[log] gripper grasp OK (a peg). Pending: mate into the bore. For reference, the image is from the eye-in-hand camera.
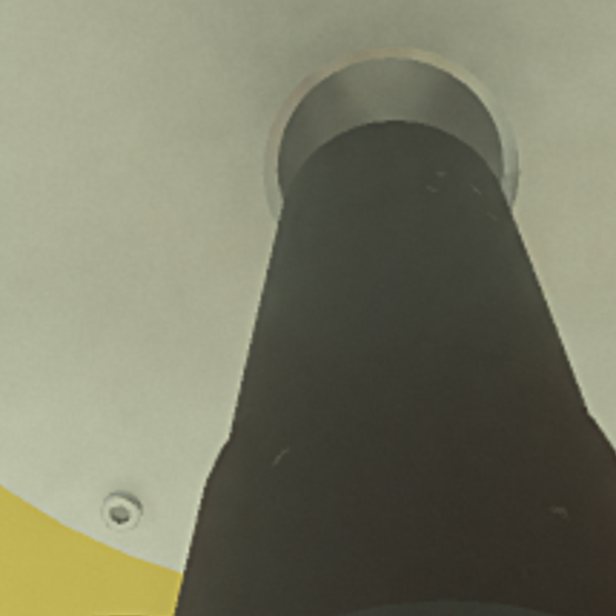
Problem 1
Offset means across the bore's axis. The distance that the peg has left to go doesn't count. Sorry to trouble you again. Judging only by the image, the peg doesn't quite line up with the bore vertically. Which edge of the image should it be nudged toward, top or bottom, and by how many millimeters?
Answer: Top, 4 mm
